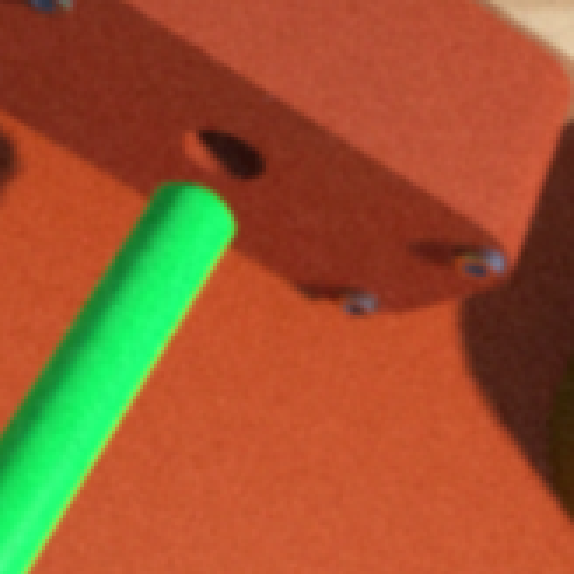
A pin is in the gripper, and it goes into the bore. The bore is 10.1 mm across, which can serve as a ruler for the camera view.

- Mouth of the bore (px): x=224, y=154
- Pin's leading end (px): x=199, y=203
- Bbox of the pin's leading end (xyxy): [171, 181, 228, 224]
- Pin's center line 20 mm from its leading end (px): x=109, y=347
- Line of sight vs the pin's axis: 62°
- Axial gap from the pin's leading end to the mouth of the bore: 9.9 mm
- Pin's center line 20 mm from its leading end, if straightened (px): x=132, y=361
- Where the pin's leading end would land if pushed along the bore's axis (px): x=230, y=128

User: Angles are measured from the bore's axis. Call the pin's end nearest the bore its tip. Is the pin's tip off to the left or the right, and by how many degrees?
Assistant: The right, 8°

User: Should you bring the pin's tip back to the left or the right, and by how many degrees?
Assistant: The left, 8°

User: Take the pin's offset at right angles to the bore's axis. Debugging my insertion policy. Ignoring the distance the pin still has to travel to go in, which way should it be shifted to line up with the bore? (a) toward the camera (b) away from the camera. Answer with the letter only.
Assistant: b
